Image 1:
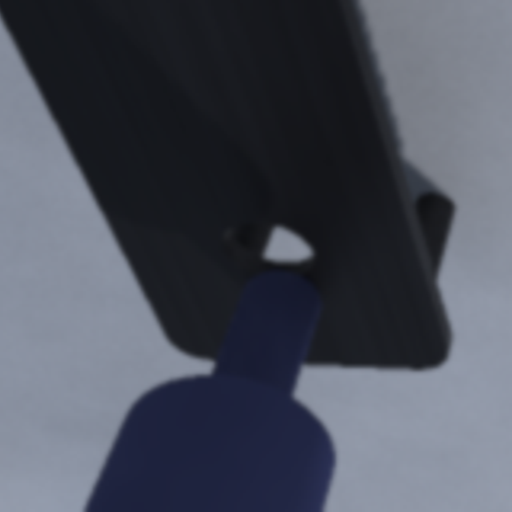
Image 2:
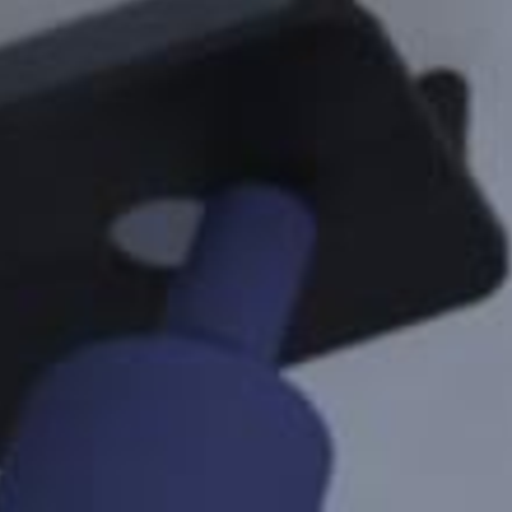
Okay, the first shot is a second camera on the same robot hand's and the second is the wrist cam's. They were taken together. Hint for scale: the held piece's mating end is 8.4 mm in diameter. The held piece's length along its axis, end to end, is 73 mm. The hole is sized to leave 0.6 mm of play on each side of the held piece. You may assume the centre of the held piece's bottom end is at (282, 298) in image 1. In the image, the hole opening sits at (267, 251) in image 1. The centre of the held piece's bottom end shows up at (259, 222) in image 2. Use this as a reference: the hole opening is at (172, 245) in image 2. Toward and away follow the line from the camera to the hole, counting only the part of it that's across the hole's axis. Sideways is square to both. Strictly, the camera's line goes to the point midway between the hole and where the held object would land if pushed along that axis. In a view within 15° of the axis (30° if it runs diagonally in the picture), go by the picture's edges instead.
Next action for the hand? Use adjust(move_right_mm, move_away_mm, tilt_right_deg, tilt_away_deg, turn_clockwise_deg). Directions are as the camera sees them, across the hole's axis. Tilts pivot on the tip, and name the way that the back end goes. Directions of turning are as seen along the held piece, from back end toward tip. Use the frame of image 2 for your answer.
adjust(-5.9, 3.8, 10, -1, 0)
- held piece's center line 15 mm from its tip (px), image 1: (237, 424)
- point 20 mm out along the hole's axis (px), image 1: (193, 444)
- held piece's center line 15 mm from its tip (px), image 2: (192, 407)
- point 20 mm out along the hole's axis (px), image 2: (125, 505)
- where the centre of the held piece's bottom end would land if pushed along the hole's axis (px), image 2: (260, 213)
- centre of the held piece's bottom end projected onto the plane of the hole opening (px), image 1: (285, 291)
